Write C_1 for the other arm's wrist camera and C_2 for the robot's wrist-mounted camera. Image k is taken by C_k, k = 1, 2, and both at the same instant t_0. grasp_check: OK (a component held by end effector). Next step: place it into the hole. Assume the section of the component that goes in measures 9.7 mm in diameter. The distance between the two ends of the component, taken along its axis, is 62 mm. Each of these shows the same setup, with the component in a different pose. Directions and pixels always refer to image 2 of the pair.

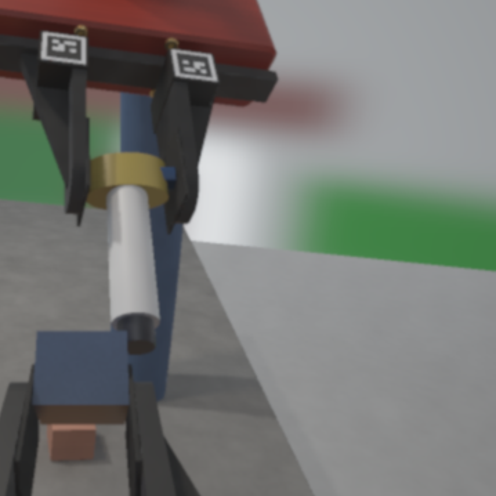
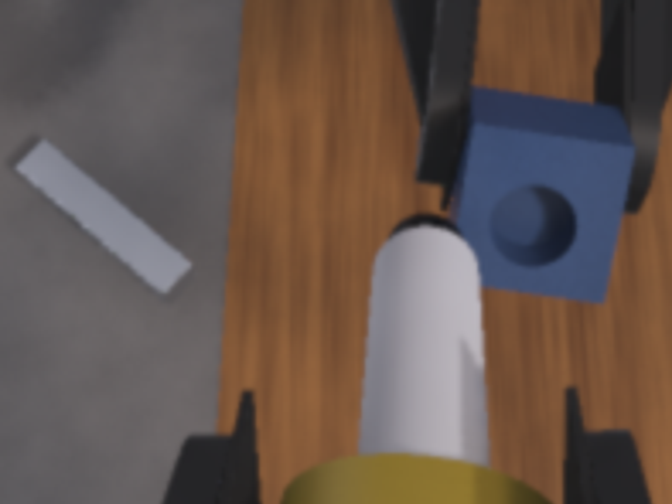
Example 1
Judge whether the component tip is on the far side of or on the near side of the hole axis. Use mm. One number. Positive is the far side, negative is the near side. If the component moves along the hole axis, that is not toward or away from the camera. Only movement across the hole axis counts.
0.9
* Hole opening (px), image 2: [533, 226]
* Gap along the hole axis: 1.4 mm

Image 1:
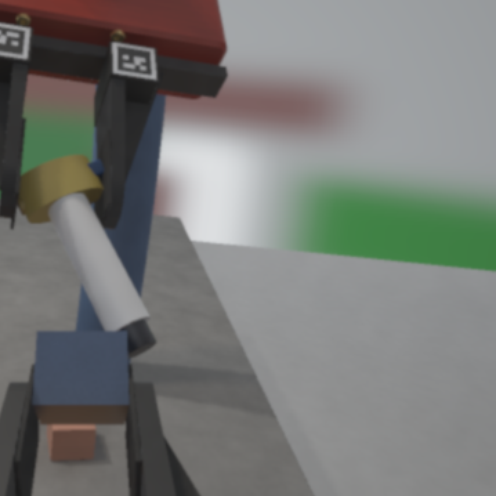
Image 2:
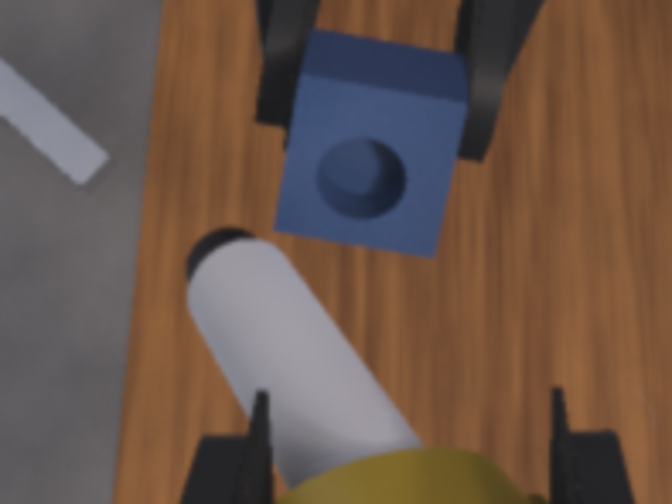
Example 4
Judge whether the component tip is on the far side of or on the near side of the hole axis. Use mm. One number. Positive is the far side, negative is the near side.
12.8
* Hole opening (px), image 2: [361, 179]
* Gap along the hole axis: 3.4 mm
